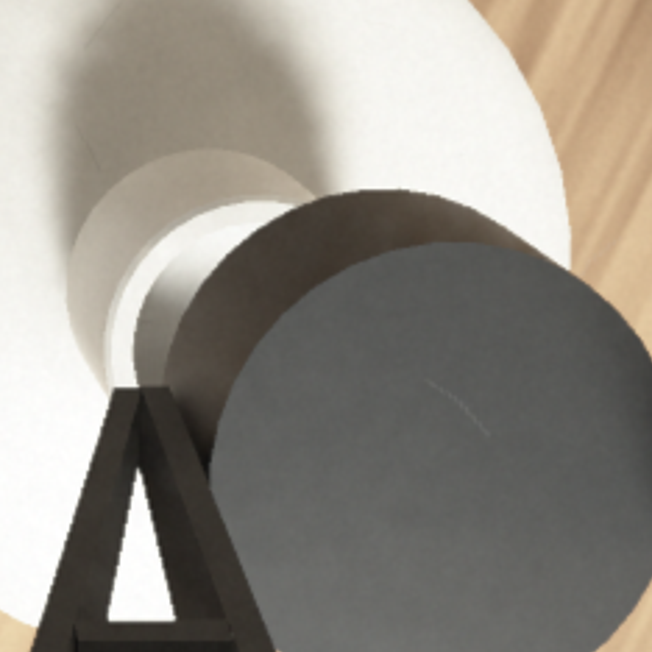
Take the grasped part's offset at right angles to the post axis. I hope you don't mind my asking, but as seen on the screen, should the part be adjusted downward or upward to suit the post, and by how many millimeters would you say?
Downward, 5.0 mm

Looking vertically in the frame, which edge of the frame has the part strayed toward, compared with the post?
The top edge
